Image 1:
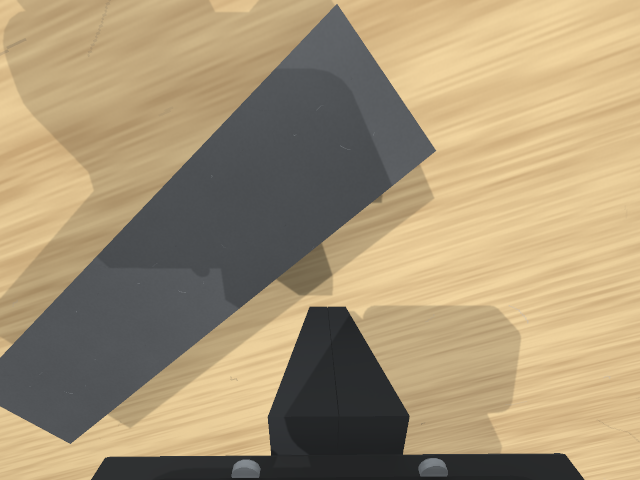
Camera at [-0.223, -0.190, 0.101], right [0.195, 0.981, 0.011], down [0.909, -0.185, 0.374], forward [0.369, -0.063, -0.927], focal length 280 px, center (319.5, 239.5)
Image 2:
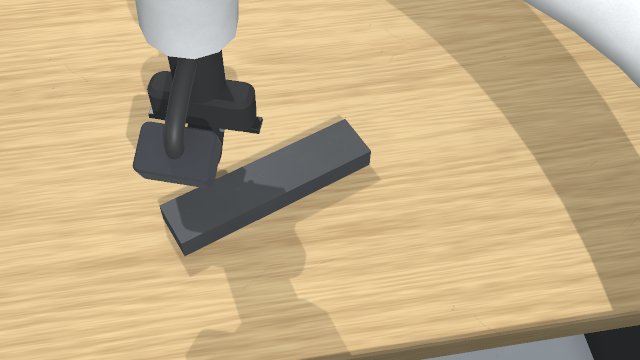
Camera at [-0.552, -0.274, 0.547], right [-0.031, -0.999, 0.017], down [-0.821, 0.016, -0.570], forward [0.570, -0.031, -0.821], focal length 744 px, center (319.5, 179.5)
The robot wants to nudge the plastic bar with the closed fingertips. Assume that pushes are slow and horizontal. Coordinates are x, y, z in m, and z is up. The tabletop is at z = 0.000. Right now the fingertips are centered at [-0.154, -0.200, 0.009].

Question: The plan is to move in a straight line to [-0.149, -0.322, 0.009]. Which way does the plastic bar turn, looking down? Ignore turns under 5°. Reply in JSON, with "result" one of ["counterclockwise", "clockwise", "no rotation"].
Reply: {"result": "clockwise"}

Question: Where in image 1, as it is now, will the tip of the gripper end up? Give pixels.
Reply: [51, 372]

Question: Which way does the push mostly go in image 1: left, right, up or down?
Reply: left

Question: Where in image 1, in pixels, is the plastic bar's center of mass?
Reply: [177, 275]

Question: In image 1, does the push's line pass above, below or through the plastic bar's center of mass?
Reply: Below it
